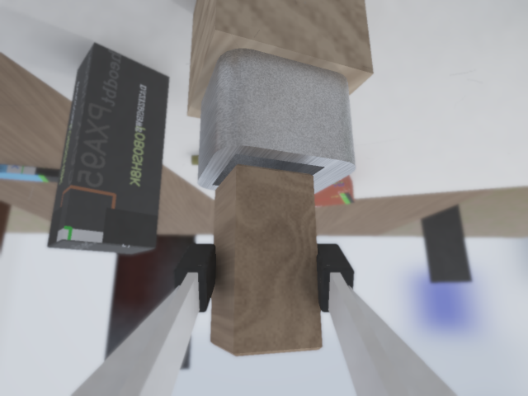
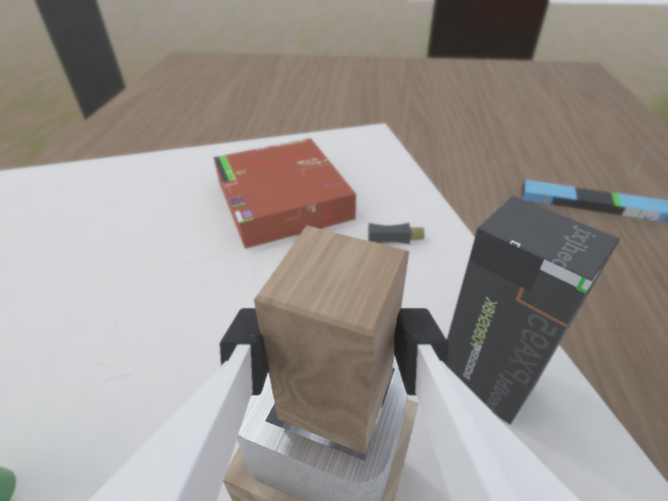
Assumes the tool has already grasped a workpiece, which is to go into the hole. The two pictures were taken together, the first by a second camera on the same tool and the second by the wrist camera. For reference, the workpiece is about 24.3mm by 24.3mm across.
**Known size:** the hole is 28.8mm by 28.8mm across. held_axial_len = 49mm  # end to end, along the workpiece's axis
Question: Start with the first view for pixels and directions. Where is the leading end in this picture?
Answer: (261, 181)
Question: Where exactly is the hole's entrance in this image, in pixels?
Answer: (264, 176)
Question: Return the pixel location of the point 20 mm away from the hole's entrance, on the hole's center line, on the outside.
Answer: (265, 236)
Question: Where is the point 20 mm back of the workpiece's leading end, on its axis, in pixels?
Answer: (261, 243)
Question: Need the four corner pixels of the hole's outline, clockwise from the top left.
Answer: (235, 153), (325, 167), (285, 193), (211, 185)
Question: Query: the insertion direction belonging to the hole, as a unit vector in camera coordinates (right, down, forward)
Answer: [-0.01, -0.96, 0.28]
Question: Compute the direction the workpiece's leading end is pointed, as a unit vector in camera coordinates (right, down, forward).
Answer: [-0.01, -0.96, 0.28]
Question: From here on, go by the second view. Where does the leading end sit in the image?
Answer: (337, 397)
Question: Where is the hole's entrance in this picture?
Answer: (333, 393)
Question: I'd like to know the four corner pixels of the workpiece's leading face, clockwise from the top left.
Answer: (316, 352), (387, 376), (362, 451), (282, 419)
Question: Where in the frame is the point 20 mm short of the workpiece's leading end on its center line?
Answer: (336, 355)
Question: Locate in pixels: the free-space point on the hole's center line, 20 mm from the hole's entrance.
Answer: (332, 352)
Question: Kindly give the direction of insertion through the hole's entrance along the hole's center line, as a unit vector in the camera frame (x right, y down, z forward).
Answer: [0.01, 0.75, 0.66]
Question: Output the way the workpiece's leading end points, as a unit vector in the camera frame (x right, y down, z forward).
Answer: [0.01, 0.75, 0.66]
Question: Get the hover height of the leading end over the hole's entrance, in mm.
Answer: 2.4
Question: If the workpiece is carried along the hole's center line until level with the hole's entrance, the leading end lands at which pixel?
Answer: (337, 401)
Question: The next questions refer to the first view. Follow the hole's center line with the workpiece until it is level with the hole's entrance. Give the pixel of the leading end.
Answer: (261, 174)
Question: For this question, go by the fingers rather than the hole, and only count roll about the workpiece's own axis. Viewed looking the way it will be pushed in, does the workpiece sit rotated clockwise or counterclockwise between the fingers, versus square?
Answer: clockwise
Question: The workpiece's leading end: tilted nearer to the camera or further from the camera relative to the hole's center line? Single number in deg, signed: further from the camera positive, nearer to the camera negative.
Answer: 0
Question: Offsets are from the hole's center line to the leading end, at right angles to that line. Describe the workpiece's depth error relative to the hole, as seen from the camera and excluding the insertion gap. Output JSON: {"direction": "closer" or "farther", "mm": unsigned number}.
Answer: {"direction": "closer", "mm": 2.5}
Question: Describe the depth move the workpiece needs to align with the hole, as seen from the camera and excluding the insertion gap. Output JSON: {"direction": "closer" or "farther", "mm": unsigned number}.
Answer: {"direction": "farther", "mm": 2.5}
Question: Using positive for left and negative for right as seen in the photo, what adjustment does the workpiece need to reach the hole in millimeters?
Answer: -1.2 mm
